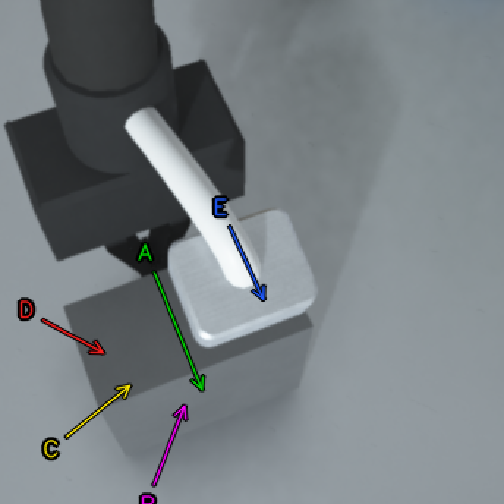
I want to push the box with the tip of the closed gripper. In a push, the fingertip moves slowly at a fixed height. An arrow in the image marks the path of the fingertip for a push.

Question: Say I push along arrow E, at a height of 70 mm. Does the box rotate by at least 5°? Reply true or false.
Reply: true
